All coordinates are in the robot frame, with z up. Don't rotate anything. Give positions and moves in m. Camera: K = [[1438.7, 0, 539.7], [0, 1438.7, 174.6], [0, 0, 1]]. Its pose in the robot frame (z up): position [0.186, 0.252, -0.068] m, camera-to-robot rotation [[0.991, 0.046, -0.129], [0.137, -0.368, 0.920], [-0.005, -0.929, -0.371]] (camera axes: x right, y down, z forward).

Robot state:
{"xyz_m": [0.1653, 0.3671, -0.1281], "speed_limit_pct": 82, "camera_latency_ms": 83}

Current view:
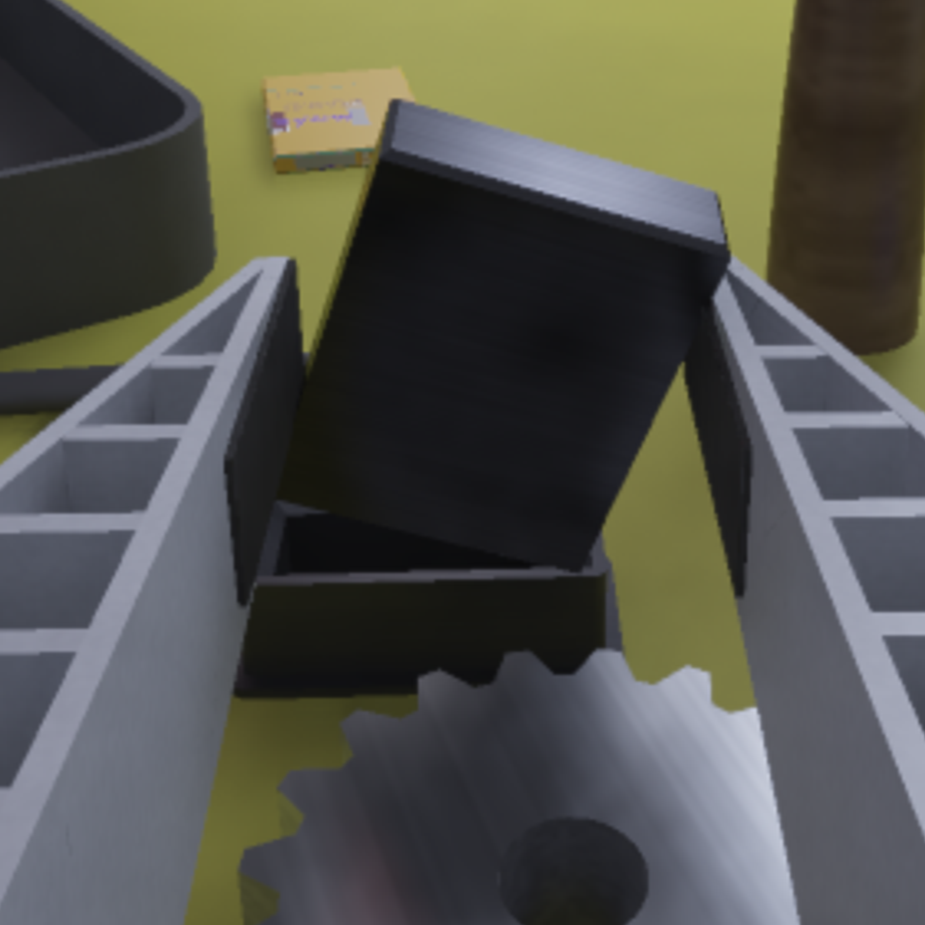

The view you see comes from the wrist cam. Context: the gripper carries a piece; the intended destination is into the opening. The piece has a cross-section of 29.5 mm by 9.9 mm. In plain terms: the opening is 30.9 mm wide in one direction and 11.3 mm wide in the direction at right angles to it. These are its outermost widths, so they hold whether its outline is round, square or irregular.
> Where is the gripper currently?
[0.1653, 0.3671, -0.1281]
